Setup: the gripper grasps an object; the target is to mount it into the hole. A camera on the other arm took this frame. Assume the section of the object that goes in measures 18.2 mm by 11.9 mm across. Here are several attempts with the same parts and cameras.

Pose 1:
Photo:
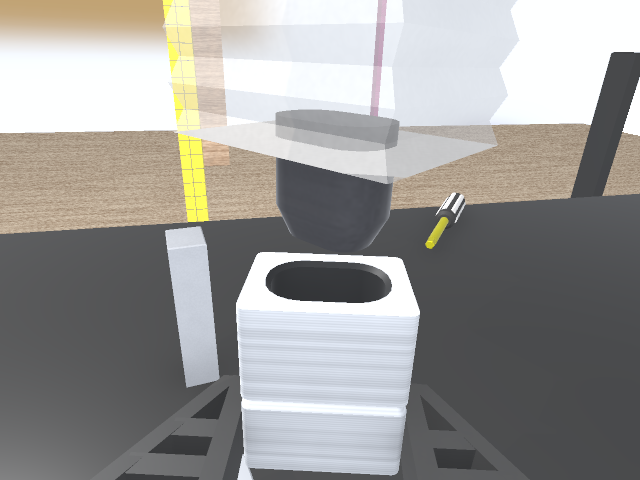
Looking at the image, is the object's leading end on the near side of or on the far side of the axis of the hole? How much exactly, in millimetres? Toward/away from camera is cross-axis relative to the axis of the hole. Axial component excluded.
Far side, 1.8 mm
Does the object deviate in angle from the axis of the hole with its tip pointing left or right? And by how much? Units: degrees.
0°

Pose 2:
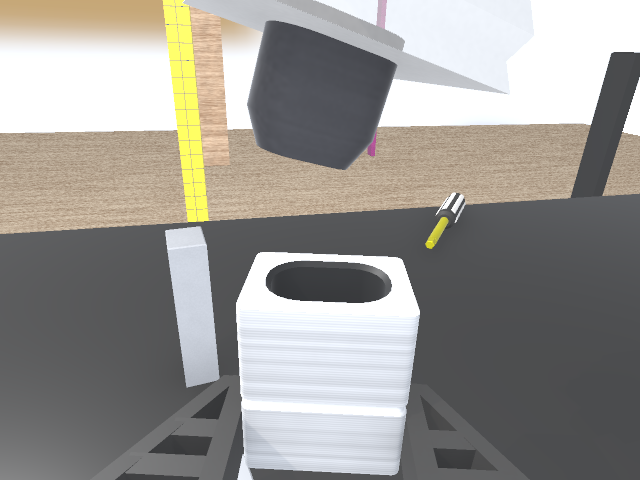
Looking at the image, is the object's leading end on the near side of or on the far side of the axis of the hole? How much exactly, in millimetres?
Far side, 0.3 mm
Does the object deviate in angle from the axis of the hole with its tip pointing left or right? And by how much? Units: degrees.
Left, 15°

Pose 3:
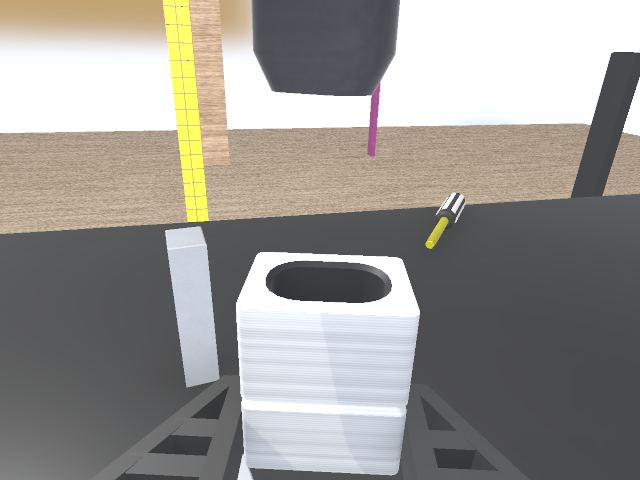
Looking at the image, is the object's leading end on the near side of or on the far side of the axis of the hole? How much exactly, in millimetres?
Near side, 1.7 mm
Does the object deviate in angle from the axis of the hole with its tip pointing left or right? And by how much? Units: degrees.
0°

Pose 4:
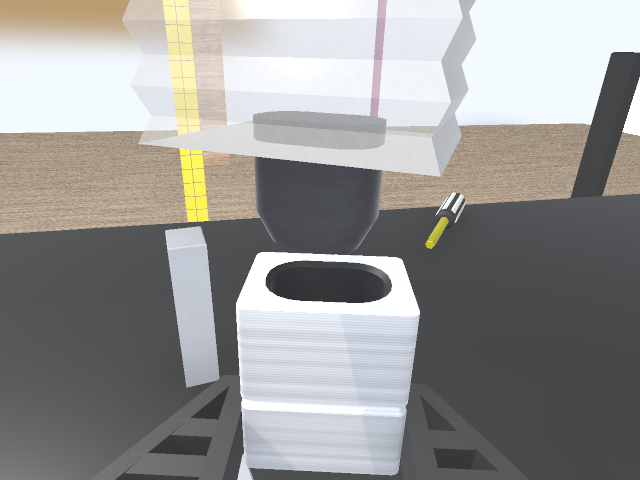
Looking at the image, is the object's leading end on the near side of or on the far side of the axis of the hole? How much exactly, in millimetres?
Near side, 0.4 mm
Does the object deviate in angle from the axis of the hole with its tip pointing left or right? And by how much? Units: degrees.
0°

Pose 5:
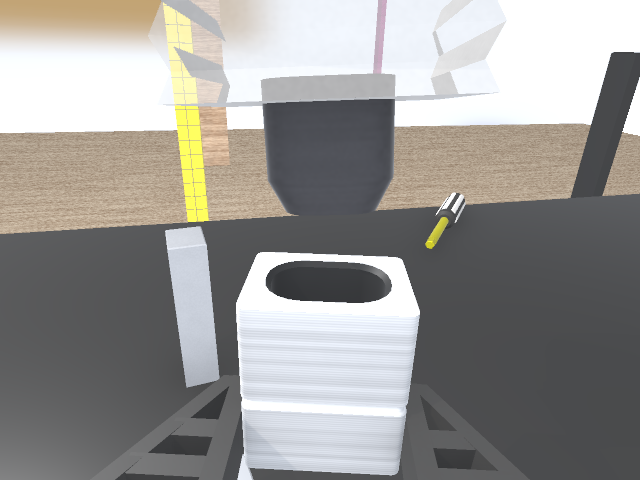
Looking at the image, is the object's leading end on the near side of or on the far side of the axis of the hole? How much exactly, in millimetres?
0.0 mm
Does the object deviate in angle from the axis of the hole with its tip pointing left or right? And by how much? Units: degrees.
Right, 4°

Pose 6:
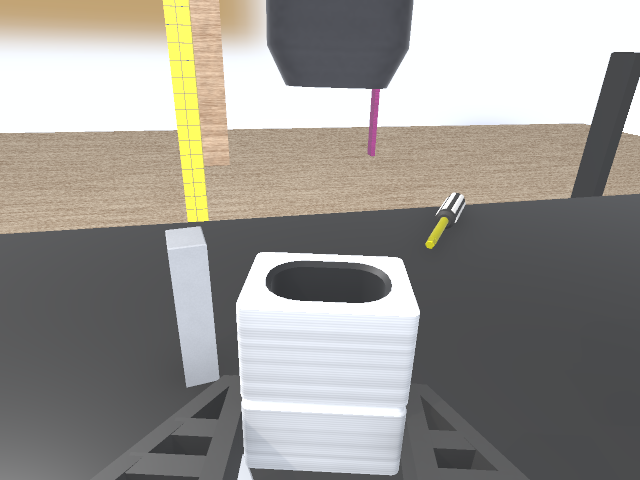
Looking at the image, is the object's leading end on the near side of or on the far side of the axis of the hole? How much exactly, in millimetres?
0.0 mm
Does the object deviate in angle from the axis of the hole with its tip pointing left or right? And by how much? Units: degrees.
0°

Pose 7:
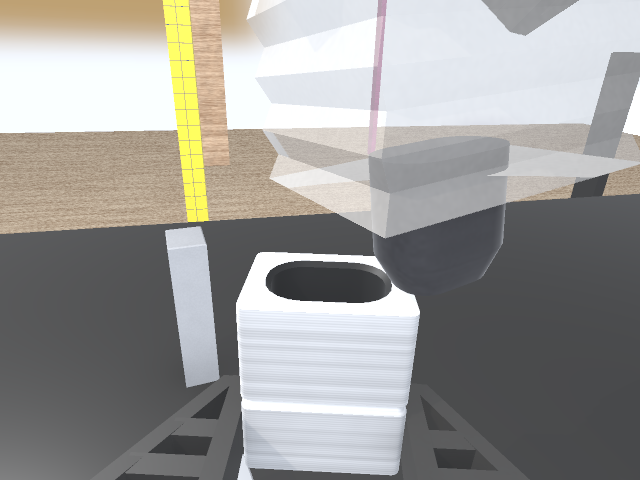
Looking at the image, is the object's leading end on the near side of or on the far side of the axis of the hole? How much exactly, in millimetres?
Near side, 3.3 mm
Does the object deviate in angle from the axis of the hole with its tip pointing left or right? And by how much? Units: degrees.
Right, 7°

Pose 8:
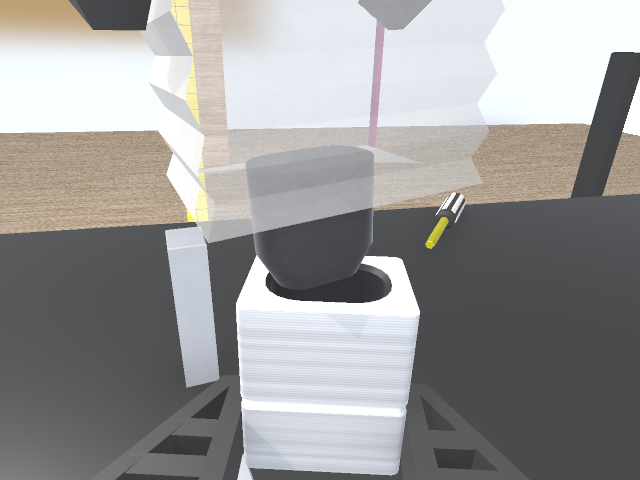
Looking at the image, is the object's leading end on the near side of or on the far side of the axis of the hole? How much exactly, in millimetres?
Far side, 0.1 mm
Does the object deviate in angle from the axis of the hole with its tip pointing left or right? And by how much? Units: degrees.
Right, 4°
